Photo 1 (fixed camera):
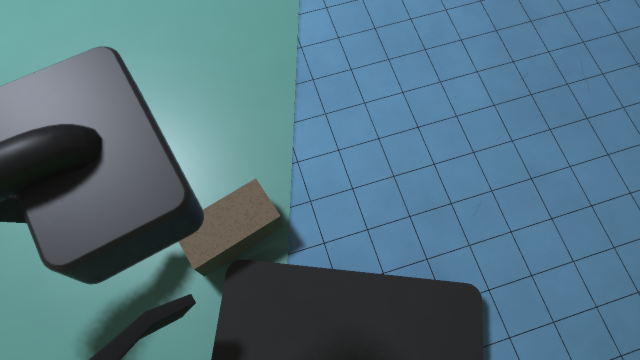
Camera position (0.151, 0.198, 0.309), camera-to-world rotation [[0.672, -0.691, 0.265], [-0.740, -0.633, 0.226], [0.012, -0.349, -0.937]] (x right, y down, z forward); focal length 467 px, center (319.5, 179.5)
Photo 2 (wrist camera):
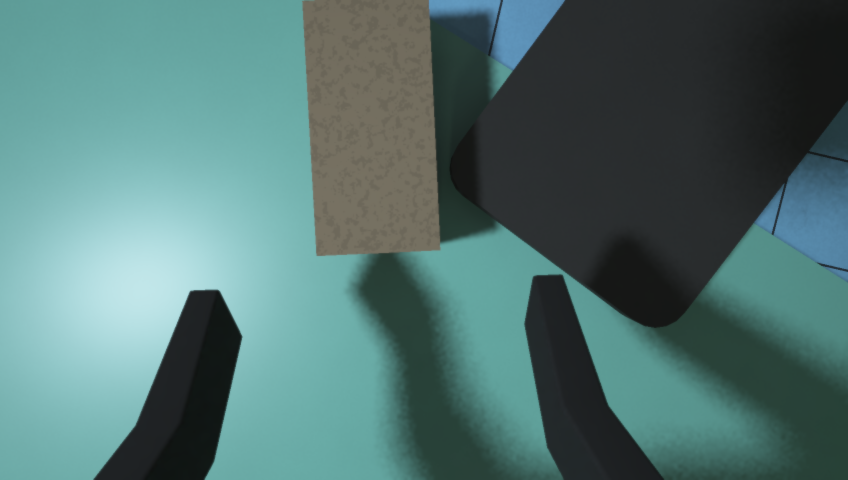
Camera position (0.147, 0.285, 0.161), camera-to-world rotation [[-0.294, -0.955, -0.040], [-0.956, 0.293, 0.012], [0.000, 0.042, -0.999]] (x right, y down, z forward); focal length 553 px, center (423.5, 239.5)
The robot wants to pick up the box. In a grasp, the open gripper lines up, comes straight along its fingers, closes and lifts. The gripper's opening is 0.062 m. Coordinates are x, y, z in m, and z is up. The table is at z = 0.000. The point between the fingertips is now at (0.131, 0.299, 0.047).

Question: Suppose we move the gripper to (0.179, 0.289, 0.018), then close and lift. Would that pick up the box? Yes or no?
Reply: Yes

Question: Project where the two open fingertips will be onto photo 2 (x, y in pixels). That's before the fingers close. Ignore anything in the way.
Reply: (252, 106) and (494, 95)
